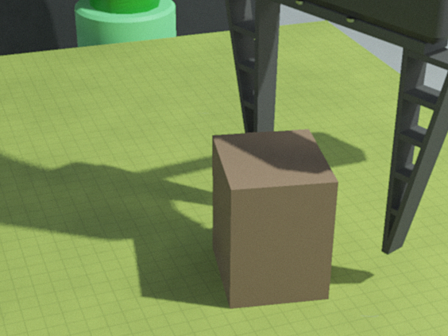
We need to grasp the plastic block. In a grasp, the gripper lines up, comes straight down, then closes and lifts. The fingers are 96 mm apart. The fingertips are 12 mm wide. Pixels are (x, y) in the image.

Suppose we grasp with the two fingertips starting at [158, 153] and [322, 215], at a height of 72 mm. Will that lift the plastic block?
No
